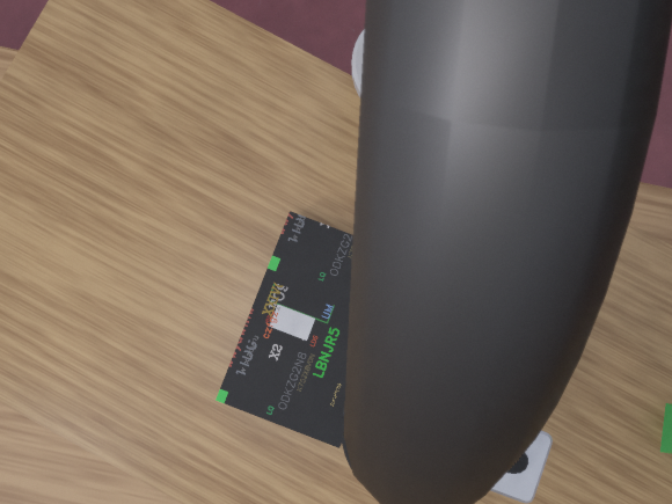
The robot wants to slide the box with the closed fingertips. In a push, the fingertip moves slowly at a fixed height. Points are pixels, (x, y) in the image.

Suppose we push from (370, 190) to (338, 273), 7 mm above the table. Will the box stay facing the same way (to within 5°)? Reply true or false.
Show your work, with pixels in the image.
In the image, it goes mostly down.
The center of mass is at (315, 328).
The push's line passes through the center of mass.
Pushing down, through the center of mass, slides it with almost no turn.
Answer: true
